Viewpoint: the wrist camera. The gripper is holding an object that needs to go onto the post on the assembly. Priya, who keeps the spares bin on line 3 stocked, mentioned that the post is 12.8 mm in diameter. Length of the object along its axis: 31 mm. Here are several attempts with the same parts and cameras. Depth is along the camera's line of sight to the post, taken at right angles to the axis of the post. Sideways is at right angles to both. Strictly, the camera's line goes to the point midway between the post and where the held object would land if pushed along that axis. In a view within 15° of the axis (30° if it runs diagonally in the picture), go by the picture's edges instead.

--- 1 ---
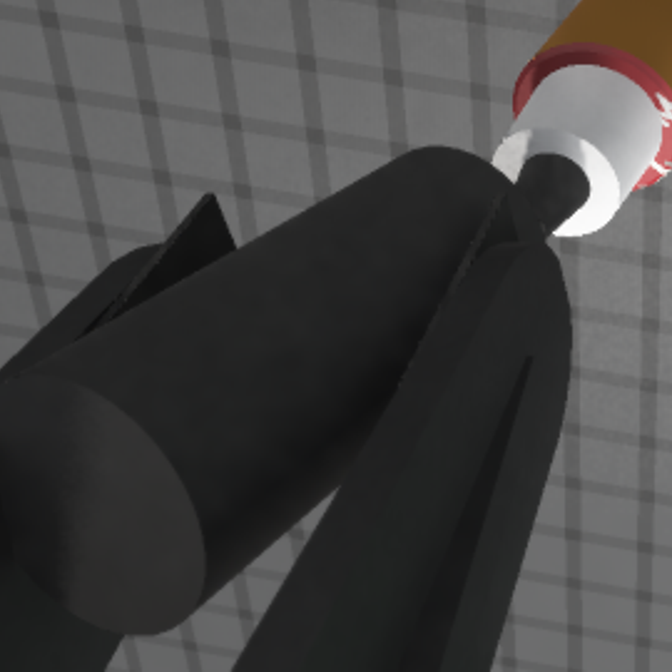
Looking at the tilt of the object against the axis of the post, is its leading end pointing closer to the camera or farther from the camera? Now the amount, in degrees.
Farther, 1°
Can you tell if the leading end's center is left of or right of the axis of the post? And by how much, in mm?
Left, 3 mm
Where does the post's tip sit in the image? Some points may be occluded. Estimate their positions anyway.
(523, 229)
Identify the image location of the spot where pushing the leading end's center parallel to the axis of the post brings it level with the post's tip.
(485, 209)
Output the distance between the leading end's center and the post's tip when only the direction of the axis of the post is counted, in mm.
4 mm

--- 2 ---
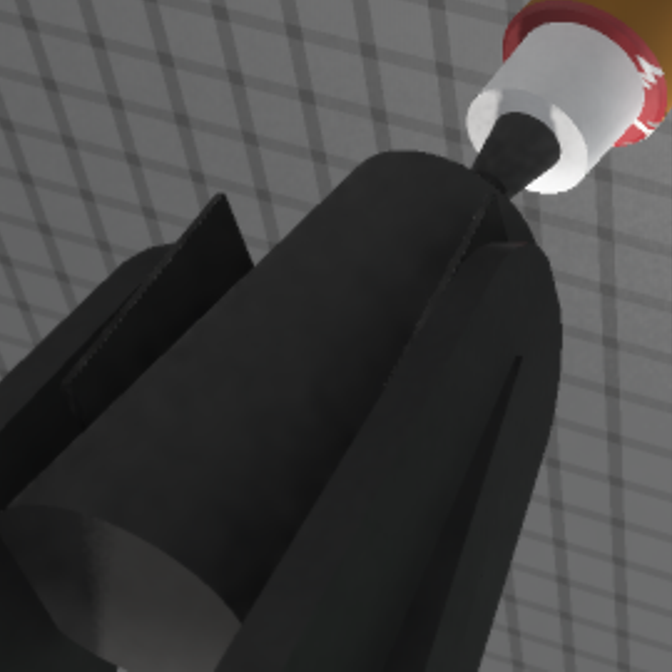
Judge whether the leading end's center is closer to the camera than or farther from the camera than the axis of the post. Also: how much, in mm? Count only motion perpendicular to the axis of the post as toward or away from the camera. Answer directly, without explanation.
0 mm
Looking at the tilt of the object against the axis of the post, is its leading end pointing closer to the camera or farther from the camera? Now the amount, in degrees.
0°
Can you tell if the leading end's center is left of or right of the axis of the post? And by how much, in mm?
0 mm
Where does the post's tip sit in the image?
(486, 188)
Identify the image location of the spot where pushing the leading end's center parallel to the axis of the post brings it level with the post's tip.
(485, 185)
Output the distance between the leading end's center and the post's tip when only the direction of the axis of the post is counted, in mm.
6 mm

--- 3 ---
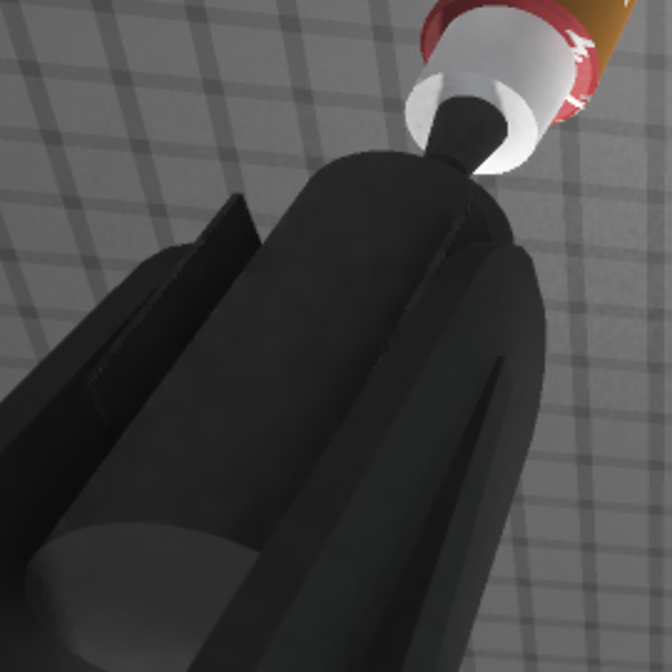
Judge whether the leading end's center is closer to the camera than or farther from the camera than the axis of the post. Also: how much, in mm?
0 mm
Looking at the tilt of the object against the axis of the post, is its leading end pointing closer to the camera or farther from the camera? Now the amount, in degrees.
0°
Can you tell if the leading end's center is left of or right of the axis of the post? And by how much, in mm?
0 mm
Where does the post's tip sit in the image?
(443, 171)
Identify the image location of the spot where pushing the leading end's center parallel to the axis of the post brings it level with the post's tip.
(443, 171)
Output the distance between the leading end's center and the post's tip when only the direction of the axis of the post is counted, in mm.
7 mm

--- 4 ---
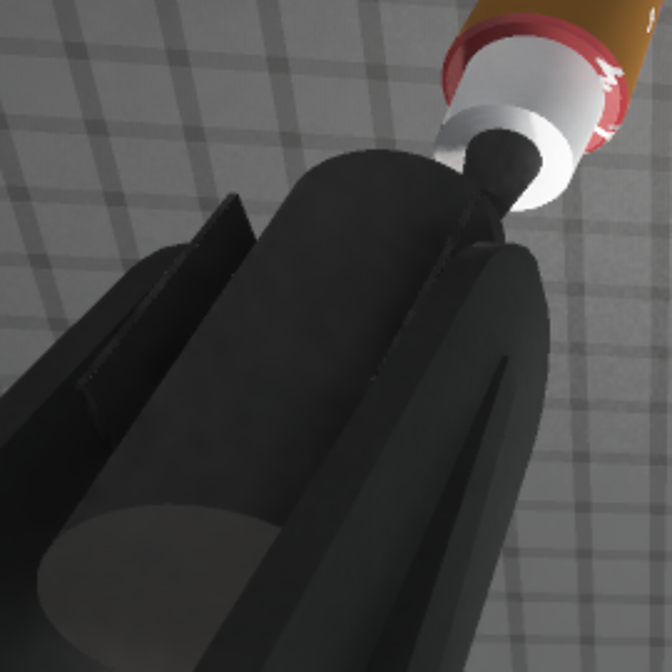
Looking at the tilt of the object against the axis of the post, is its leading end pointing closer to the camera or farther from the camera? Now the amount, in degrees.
Farther, 1°
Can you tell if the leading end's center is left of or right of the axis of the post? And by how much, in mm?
Left, 5 mm
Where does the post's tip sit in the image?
(481, 208)
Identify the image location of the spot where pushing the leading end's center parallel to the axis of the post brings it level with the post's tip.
(408, 210)
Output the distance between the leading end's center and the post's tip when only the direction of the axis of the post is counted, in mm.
2 mm

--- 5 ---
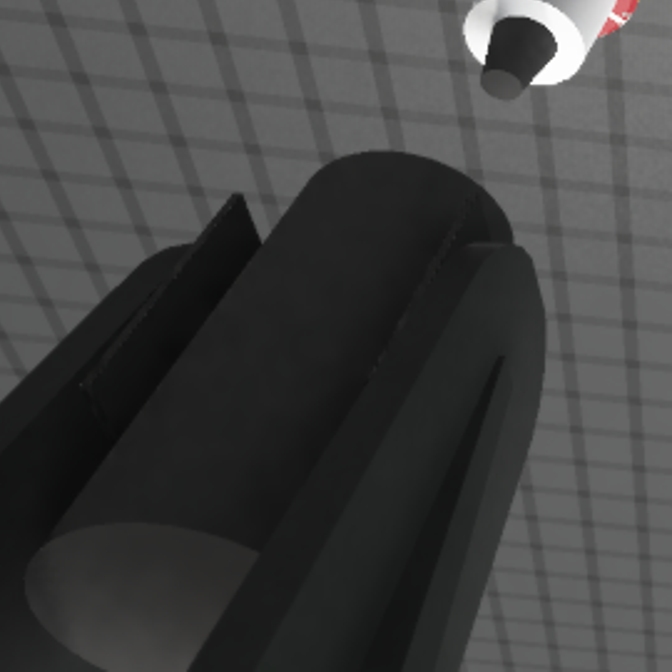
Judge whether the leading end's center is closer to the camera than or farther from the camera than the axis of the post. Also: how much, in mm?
Closer, 2 mm
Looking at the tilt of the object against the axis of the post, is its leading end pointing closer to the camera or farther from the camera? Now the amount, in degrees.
Farther, 6°
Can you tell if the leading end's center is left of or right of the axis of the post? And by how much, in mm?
Left, 1 mm
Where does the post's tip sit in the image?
(501, 85)
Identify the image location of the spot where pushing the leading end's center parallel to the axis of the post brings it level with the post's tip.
(496, 68)
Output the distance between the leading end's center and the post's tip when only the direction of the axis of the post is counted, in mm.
19 mm
